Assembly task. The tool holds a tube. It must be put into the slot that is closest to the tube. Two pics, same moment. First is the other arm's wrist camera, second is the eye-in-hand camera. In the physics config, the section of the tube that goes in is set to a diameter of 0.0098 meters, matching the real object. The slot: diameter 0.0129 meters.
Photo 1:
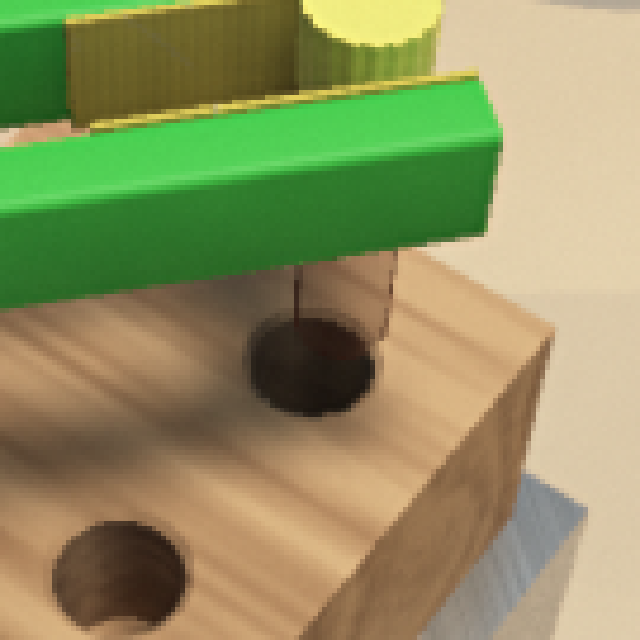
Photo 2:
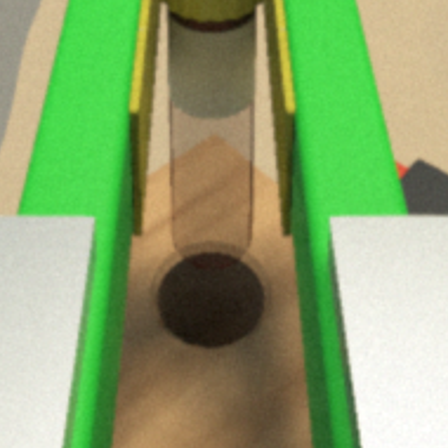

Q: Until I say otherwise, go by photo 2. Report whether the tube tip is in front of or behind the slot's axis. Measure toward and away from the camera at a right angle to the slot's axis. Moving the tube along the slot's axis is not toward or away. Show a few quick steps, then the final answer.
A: Photo 2: bottom at (212, 238), slot at (210, 291)
Photo 1: bottom at (340, 325), slot at (313, 361)
Let g be the gap along the axis, d the offset away from photo 2's camera, and s the offset to the right in photo 2
s ≈ 0.1 mm
In photo 2 it looks 5.5 mm out along the axis: 0.65 g + 0.76 d = 5.5
In photo 1 it looks 2.4 mm across the axis (right is positive): 0.95 d + 0.3 s = 2.4
Solving: g = 5.5 mm, d = 2.5 mm
Final answer: Behind
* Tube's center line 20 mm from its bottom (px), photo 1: (352, 193)
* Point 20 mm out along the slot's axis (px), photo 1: (323, 235)
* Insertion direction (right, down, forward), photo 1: [-0.03, 0.61, 0.79]
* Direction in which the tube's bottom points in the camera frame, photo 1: [-0.03, 0.61, 0.79]
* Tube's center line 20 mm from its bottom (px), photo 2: (212, 102)
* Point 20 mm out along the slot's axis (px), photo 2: (210, 158)
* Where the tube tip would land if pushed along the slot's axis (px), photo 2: (212, 273)
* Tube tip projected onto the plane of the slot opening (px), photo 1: (336, 358)
